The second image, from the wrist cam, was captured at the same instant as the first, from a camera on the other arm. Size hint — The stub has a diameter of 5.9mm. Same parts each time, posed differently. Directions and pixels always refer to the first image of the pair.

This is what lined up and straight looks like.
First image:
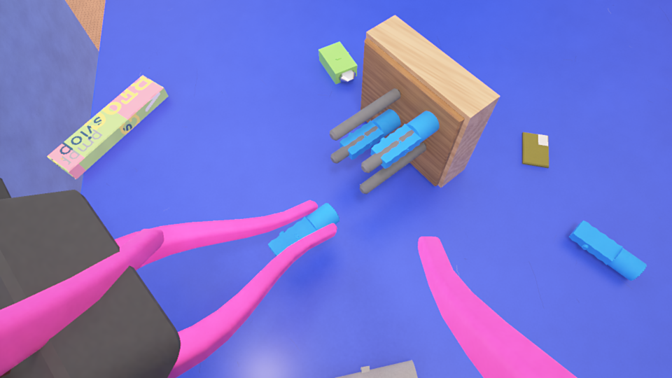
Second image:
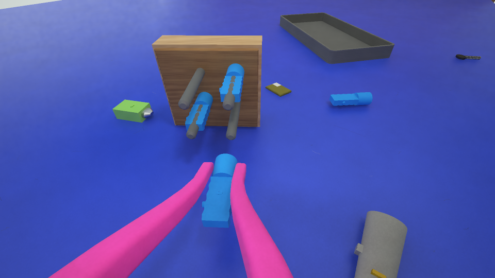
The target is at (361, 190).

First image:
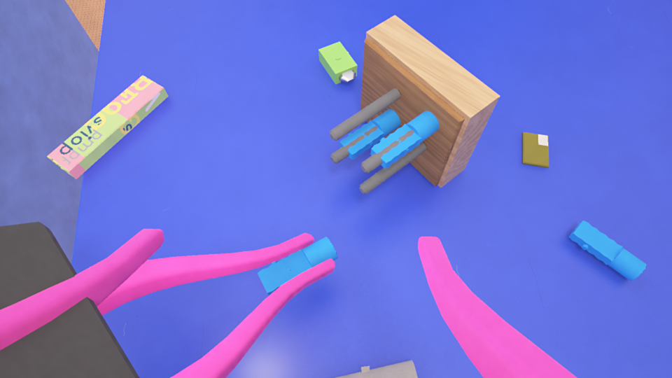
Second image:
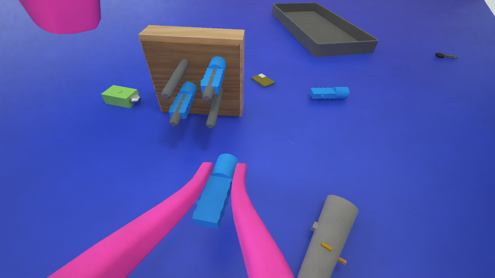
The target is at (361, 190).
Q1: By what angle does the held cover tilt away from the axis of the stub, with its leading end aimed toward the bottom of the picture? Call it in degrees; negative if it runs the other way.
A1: 9
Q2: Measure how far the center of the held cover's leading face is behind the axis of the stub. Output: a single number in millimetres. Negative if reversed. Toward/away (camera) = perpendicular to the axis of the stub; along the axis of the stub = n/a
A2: -9.9
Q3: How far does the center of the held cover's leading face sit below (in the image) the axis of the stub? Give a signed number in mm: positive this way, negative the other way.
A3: 13.3
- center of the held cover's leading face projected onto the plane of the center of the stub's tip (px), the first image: (383, 208)

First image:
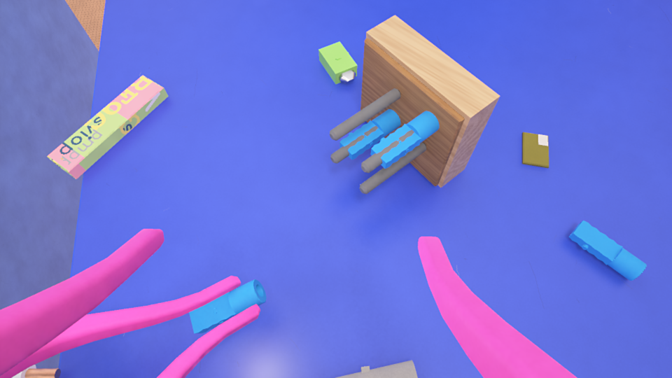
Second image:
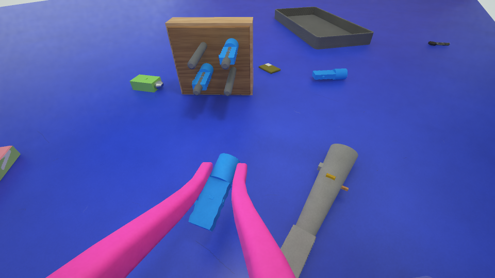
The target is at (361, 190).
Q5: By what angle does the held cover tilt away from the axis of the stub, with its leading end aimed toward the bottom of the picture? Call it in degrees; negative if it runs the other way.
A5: 10
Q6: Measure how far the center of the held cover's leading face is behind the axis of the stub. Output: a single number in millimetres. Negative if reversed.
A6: -4.0
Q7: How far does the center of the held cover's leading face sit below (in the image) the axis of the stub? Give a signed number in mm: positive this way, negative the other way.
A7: 9.3
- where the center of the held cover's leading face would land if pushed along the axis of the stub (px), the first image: (375, 203)

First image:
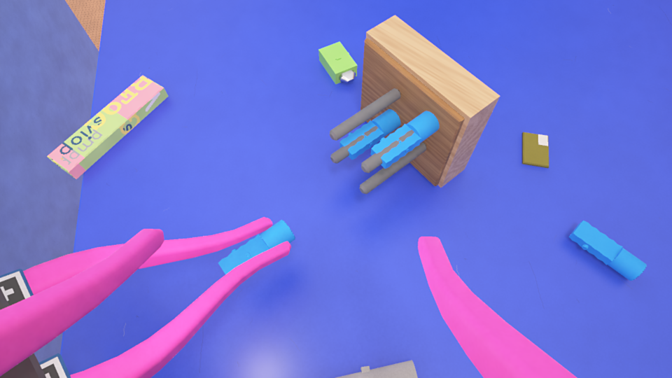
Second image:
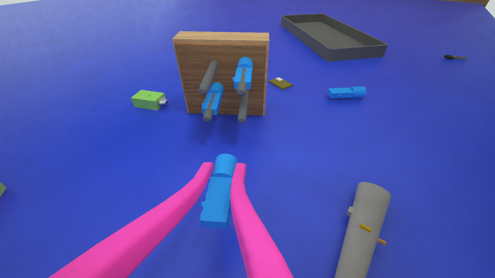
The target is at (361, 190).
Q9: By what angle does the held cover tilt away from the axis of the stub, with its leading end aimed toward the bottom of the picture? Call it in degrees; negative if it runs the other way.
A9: 1
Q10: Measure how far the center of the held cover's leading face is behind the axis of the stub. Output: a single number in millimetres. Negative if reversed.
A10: -2.2
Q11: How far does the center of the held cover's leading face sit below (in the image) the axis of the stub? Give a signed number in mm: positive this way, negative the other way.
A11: -5.8
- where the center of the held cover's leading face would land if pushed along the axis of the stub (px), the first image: (356, 180)

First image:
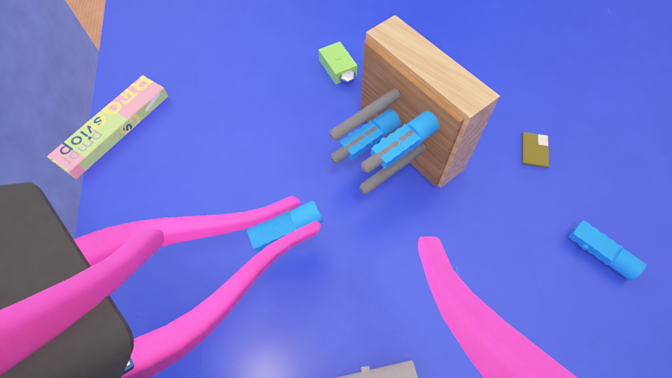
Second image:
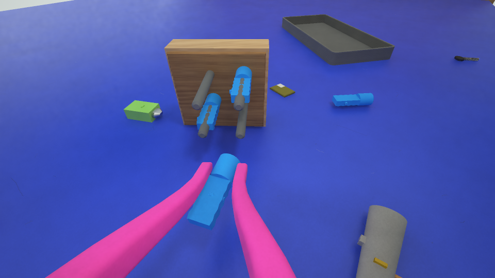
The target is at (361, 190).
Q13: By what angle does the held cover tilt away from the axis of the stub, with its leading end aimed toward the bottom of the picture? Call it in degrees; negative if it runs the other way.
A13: 12
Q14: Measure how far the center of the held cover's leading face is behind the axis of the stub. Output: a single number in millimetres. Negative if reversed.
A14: -3.6
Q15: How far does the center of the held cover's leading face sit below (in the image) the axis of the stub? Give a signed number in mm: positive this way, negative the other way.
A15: -4.5
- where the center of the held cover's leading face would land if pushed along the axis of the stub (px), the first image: (358, 182)
